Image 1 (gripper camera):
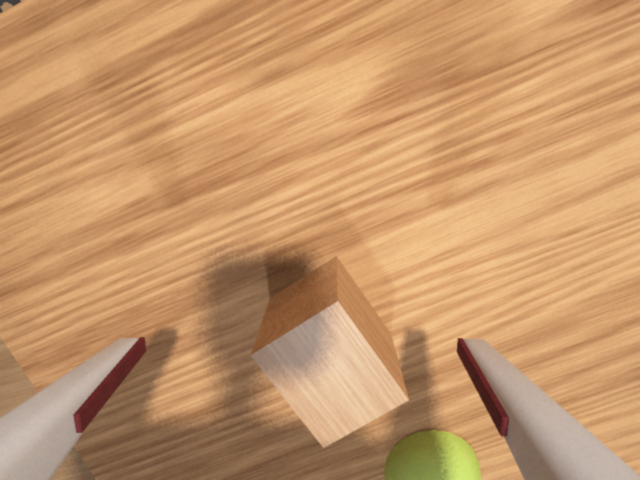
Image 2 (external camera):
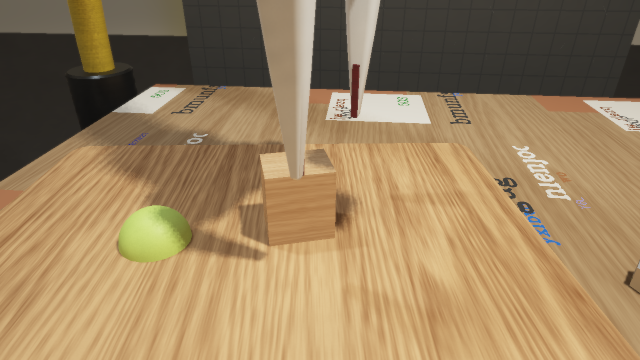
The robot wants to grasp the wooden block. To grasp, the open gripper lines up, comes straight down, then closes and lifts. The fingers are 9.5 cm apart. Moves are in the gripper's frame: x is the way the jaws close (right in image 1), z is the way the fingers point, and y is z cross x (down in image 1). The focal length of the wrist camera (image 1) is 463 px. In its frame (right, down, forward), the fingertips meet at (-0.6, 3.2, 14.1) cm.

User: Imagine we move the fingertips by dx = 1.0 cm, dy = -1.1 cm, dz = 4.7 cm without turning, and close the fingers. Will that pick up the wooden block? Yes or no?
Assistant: No
